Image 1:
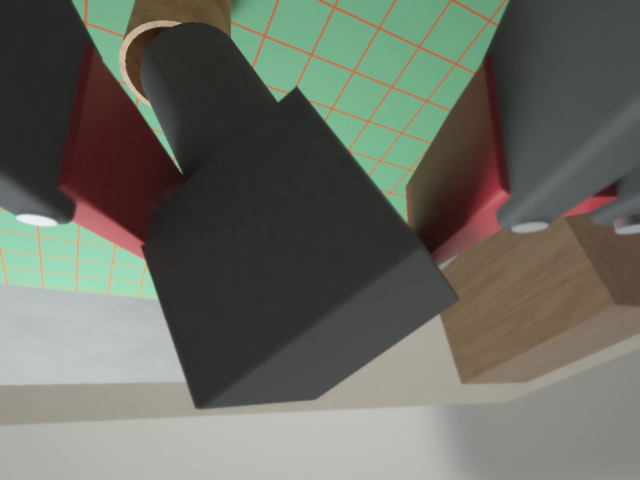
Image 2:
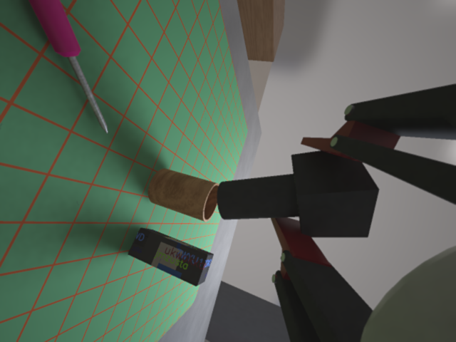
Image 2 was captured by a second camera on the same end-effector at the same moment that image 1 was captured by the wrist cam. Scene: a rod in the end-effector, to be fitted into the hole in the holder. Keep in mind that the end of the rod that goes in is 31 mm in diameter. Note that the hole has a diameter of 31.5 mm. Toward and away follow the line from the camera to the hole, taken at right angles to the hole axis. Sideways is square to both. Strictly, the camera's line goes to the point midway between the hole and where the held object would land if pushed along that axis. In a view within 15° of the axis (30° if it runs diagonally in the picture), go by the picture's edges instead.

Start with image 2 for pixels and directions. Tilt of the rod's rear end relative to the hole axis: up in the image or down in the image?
Up

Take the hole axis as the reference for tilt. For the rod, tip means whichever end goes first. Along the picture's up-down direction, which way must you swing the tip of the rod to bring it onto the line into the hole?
Upward

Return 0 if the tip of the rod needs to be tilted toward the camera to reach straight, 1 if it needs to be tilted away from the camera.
0

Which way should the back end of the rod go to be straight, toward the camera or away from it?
Away from the camera, by 8°.

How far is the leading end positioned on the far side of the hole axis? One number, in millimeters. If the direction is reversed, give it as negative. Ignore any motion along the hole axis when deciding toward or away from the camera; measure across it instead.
-9.8

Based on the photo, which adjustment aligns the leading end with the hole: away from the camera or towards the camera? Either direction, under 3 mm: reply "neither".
Away
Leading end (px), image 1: (194, 74)
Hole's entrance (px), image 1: (176, 73)
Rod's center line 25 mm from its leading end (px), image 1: (223, 123)
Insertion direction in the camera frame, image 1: [-0.12, -0.81, 0.57]
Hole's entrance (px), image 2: (212, 202)
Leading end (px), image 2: (224, 200)
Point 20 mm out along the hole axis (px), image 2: (233, 209)
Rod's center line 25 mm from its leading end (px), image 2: (254, 198)
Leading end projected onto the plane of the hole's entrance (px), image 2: (210, 196)
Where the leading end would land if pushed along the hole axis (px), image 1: (196, 52)
